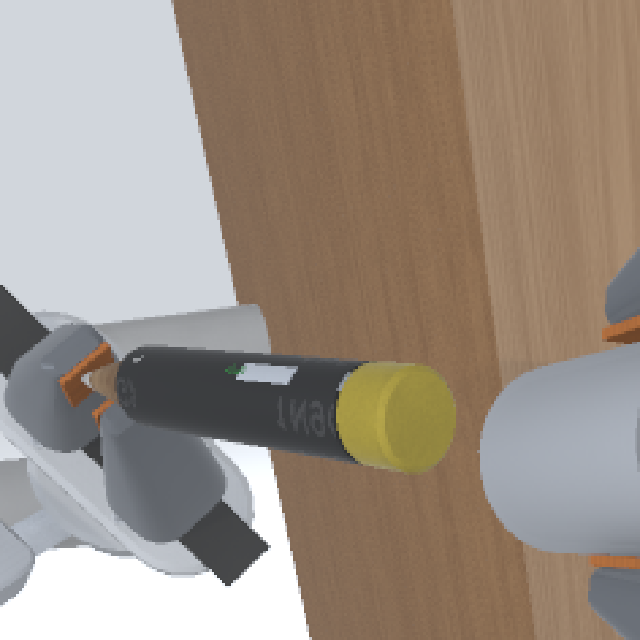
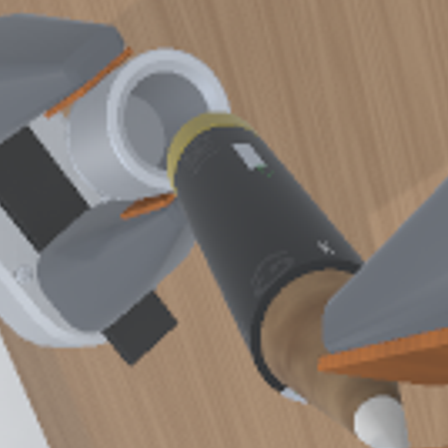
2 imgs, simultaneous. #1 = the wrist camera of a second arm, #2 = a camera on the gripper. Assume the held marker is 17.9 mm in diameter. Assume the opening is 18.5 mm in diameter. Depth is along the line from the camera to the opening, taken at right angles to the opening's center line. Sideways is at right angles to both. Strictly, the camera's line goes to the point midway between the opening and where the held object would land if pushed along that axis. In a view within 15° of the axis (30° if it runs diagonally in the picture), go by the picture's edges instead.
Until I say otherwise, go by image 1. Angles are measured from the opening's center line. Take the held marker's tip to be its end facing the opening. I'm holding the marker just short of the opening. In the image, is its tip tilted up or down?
Down

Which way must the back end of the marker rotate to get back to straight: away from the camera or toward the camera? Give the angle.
Away from the camera, 17°

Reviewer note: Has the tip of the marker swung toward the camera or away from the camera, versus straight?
The tip has swung 17° away from the camera.

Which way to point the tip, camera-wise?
Toward the camera.

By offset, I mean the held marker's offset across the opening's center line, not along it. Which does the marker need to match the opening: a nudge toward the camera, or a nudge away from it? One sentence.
It needs a nudge away from the camera.

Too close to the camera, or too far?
Too close.

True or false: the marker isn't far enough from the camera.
True

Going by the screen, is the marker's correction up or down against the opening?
The correction is down on the screen.

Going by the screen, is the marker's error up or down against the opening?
The error is up on the screen.
